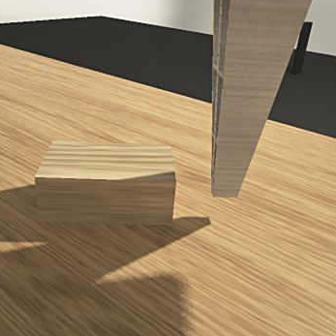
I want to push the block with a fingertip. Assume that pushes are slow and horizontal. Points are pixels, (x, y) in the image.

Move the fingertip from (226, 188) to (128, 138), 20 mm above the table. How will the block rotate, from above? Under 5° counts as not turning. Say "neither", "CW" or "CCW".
CCW
